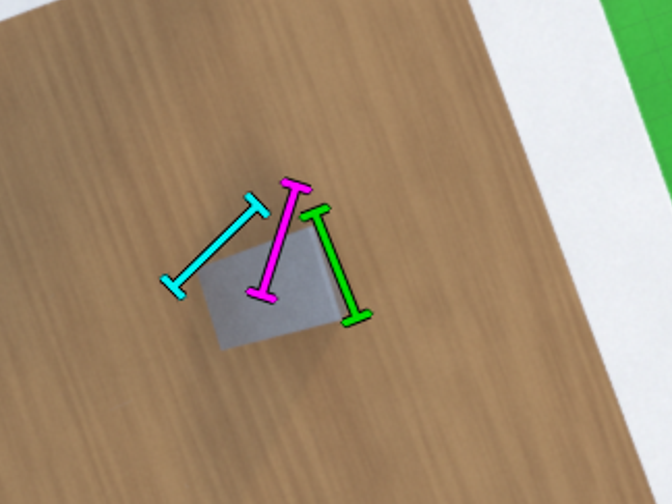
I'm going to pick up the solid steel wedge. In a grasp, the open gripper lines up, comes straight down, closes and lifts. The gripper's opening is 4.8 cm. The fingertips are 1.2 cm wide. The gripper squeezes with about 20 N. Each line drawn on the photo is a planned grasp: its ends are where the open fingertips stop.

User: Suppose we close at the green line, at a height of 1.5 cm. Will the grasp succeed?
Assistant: Yes.
